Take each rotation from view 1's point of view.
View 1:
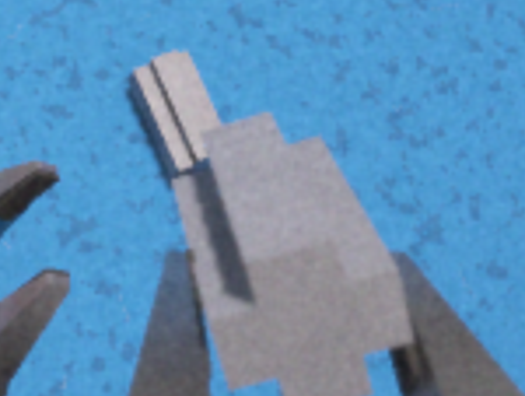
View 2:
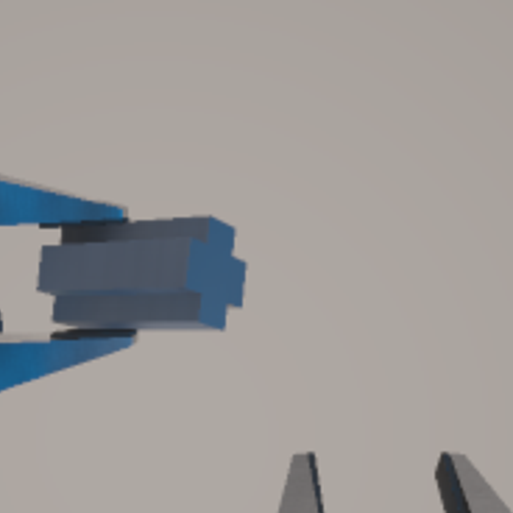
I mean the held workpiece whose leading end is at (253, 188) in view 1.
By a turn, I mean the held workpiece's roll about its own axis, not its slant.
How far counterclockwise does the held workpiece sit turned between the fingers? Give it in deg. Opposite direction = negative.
19
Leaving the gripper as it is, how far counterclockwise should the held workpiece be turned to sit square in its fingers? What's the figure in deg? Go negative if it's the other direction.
-19
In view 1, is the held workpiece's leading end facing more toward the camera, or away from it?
away
